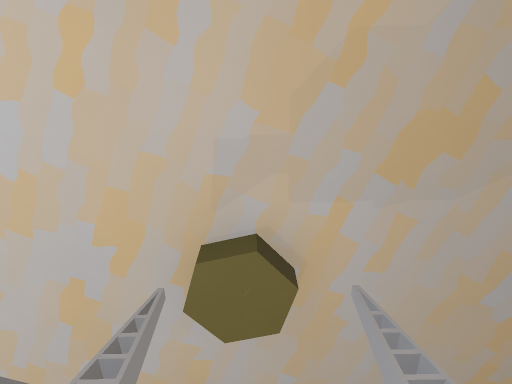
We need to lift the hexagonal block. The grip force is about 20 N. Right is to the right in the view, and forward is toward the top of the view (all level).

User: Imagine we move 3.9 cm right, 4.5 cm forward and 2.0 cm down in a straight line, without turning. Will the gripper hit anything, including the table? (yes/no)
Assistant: no
